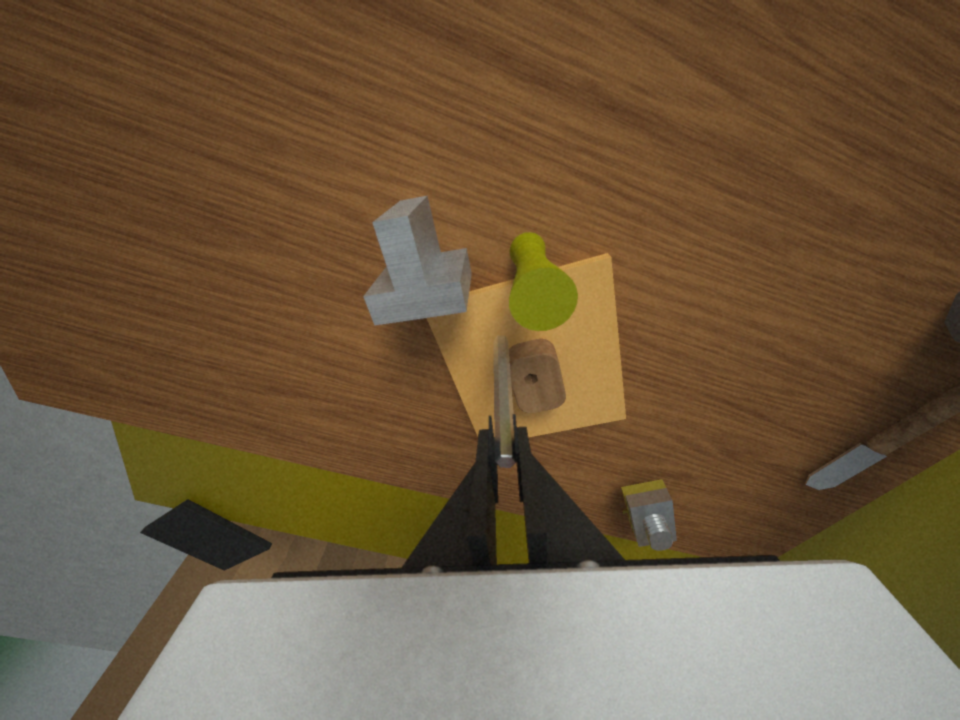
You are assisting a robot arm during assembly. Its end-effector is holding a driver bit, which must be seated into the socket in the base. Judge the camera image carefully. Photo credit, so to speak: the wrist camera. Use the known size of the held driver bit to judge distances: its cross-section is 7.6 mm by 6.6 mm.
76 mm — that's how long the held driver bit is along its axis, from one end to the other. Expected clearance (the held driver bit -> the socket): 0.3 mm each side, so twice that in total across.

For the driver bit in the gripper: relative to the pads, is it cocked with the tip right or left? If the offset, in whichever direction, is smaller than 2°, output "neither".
neither
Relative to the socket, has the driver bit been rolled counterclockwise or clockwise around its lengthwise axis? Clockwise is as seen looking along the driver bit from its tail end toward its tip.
Counterclockwise
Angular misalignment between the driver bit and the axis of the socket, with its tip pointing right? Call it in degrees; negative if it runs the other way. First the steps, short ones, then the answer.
Tip at [500, 340]
50 mm back along its center line: [503, 408]
If it were straight, that would be at [503, 404]
The difference has a component of 0.8 px left
At about 2.51 px/mm, that's 0.8 / 2.51 = 0.3 mm
Its tail end leans asin(0.3 / 50) = 0° that way
=> 0
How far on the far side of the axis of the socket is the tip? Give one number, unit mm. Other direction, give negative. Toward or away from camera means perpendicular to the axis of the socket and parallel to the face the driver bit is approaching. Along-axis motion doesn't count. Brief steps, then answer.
Tip at [500, 340], socket at [531, 379]
Gap along the axis ≈ 0.5 mm
Pushed straight in, it lands at [500, 339]
Its miss has a component of 42.4 px to the near side
Scale that way ≈ 1.53 px/mm
Offset = 42.4 / 1.53 = 27.7 mm
=> -27.7
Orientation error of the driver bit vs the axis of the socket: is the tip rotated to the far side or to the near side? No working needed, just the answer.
Near side
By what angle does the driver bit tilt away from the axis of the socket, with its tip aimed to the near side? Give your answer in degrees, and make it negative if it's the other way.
2
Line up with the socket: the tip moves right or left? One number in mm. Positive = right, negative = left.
13.9
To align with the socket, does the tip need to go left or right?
Right
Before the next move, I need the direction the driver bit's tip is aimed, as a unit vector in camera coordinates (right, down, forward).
[0.03, -0.59, 0.81]
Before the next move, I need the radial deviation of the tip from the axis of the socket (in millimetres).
30.9 mm
